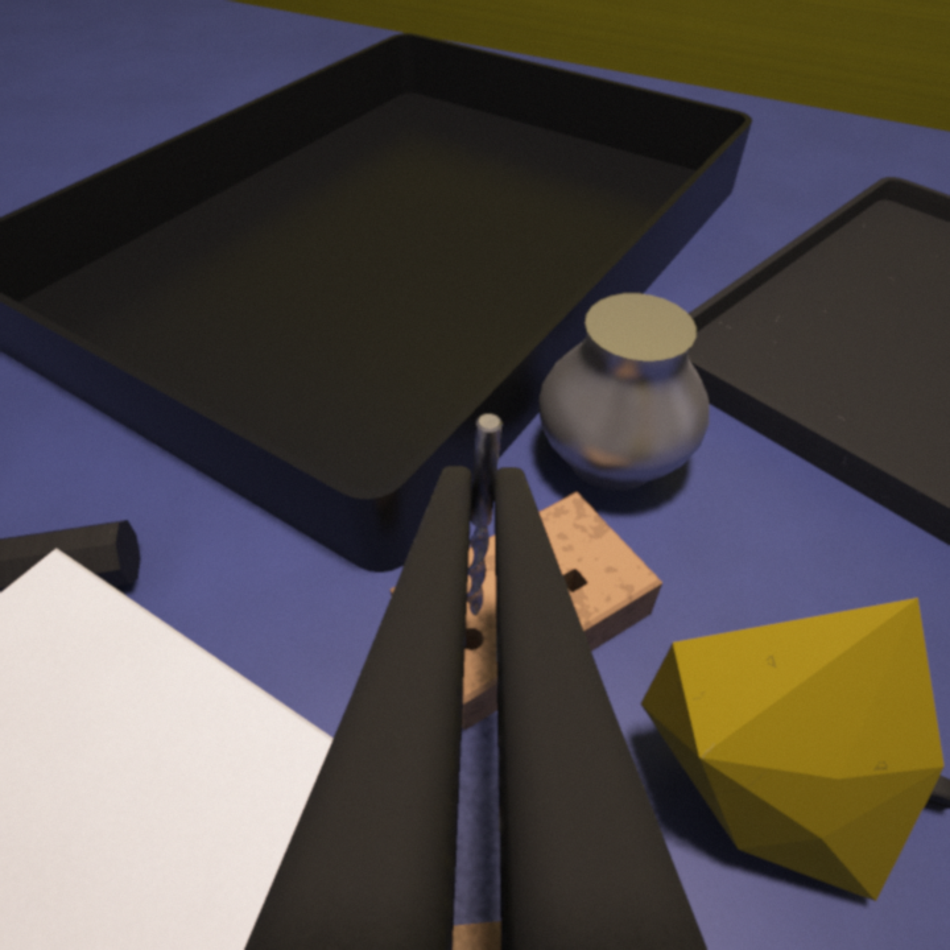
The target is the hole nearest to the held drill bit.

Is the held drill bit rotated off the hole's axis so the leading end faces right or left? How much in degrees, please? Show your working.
Leading end at (473, 607)
30 mm back along its center line: (481, 509)
If it were straight, that would be at (473, 509)
The difference has a component of 8.6 px right
At about 6.3 px/mm, that's 8.6 / 6.3 = 1.4 mm
Its upper end leans asin(1.4 / 30) = 3° that way, so its leading end points left
Final answer: 3 deg left

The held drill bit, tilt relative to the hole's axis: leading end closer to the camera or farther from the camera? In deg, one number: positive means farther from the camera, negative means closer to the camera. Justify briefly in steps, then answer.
Leading end at (473, 607)
30 mm back along its center line: (481, 509)
If it were straight, that would be at (473, 509)
The difference has a component of 0.1 px farther from the camera
At about 4.94 px/mm, that's 0.1 / 4.94 = 0.0 mm
Its upper end leans asin(0.0 / 30) = 0° that way
Final answer: 0

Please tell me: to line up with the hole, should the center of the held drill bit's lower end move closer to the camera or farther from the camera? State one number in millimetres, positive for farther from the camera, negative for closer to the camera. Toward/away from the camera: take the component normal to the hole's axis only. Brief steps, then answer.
Leading end at (473, 607), hole at (471, 638)
Gap along the axis ≈ 9.9 mm
Pushed straight in, it lands at (473, 633)
Its miss has a component of 5.6 px farther from the camera
Scale that way ≈ 4.5 px/mm
Offset = 5.6 / 4.5 = 1.2 mm
Final answer: -1.2
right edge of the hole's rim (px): (483, 638)
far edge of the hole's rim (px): (471, 627)
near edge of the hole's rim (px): (471, 650)
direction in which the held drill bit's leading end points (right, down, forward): [-0.05, 0.66, 0.75]
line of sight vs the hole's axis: 28 deg
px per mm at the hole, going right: 5.0
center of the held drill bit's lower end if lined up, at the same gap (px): (471, 613)
